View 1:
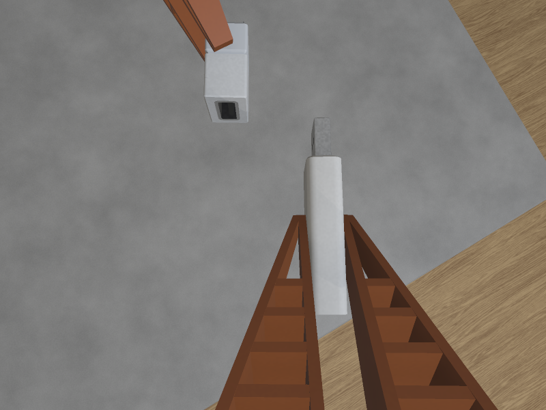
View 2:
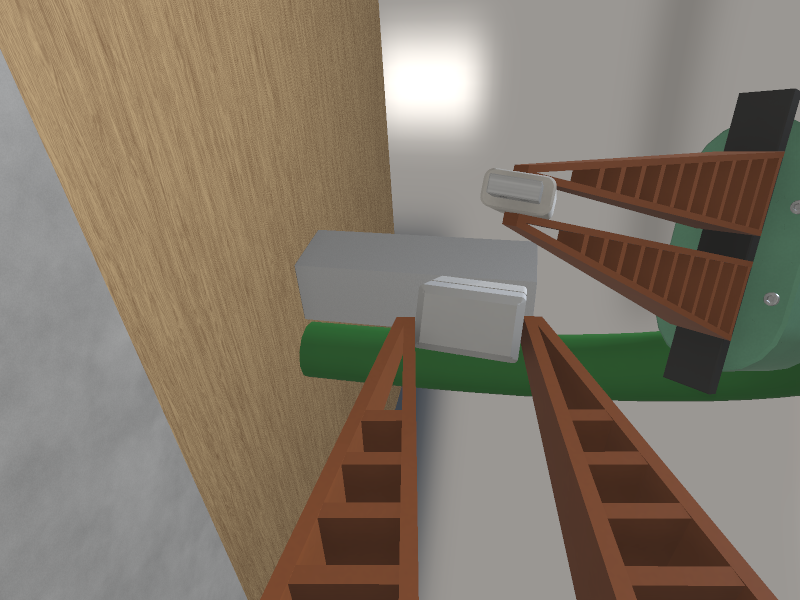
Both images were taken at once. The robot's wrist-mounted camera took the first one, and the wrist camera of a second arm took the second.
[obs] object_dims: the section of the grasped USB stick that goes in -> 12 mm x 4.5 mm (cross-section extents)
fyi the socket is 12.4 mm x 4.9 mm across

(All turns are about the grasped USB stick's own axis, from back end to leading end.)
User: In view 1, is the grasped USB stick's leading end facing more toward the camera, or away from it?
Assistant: away
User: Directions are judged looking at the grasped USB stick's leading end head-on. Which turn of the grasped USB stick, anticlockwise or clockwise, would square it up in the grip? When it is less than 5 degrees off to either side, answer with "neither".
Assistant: neither
